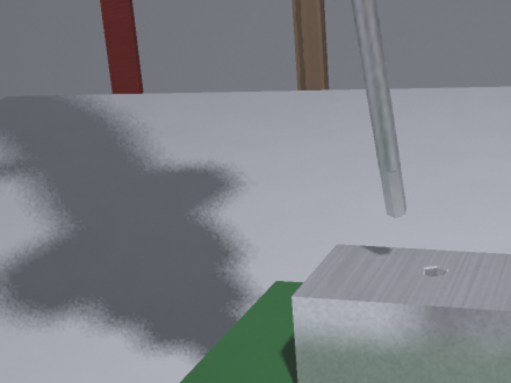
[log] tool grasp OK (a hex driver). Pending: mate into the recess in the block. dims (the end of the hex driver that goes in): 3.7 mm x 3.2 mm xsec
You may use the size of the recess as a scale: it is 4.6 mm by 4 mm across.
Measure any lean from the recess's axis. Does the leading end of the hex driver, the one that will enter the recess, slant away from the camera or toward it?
away
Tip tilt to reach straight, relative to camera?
20° toward the camera.
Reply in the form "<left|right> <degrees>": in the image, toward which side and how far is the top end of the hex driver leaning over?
left 5
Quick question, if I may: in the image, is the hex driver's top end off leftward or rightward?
It is off 5° leftward.
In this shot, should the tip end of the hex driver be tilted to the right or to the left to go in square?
It should be tilted to the left.
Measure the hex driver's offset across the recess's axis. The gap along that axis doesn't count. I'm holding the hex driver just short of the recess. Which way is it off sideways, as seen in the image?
Left.
